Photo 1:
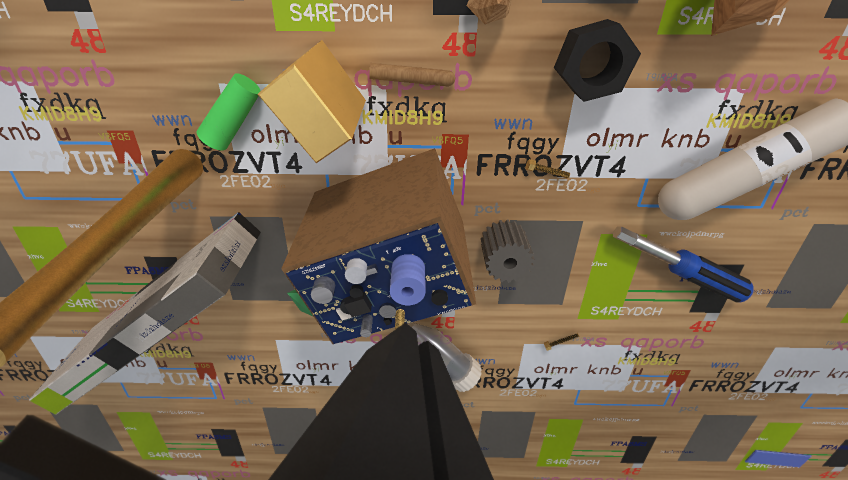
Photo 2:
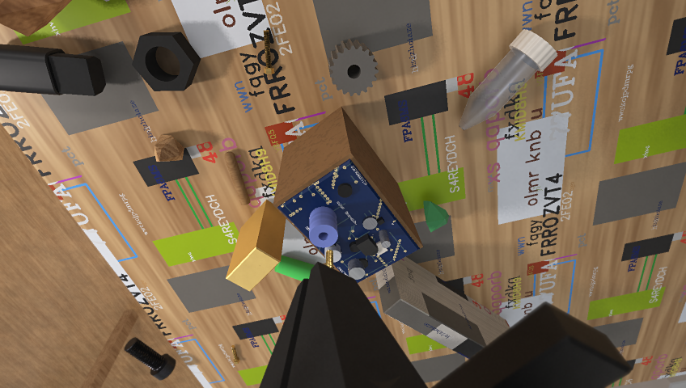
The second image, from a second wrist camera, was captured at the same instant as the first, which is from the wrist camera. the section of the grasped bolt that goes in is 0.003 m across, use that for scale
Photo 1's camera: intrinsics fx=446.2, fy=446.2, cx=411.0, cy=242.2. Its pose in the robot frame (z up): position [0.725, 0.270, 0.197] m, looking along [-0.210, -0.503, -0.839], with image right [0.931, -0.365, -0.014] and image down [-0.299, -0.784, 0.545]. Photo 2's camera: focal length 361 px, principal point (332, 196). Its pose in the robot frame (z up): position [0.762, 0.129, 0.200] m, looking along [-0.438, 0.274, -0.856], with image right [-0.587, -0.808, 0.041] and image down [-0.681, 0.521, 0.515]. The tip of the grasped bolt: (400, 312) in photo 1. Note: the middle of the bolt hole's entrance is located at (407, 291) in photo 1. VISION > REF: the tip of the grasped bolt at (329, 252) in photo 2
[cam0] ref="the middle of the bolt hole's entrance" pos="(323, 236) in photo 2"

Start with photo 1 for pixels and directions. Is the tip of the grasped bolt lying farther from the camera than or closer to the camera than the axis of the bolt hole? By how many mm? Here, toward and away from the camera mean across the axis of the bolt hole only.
farther, 1.9 mm

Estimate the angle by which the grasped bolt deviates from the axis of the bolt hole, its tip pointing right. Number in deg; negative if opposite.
-1
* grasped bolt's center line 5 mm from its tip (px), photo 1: (399, 322)
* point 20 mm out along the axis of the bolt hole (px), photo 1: (406, 334)
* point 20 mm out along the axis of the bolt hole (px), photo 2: (324, 269)
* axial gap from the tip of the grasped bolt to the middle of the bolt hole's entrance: 8.3 mm
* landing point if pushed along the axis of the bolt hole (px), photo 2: (329, 239)
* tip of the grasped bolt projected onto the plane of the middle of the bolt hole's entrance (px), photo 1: (401, 295)

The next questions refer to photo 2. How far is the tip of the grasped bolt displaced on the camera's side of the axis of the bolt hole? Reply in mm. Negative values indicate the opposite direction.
-1.7

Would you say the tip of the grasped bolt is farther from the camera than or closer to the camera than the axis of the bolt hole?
farther
